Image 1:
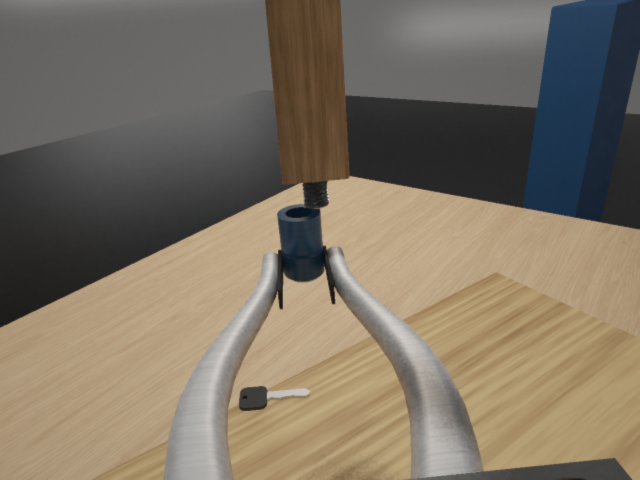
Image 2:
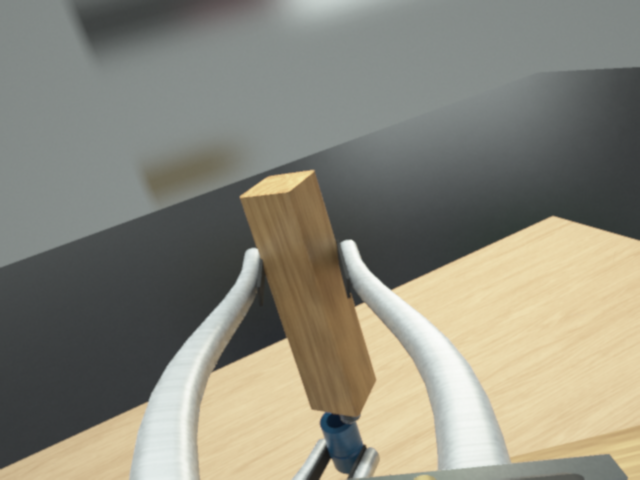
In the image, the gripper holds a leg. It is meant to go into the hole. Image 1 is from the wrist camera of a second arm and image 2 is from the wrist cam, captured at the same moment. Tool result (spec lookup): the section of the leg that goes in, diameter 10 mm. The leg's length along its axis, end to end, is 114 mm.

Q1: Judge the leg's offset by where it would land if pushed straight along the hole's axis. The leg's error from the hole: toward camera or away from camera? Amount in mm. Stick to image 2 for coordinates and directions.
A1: Toward camera, 2.8 mm.
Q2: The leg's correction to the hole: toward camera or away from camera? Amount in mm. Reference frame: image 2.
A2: Away from camera, 2.8 mm.
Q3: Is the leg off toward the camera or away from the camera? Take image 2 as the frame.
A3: toward the camera
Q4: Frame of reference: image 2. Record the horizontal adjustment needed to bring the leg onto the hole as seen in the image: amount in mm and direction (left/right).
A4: 6.7 mm left
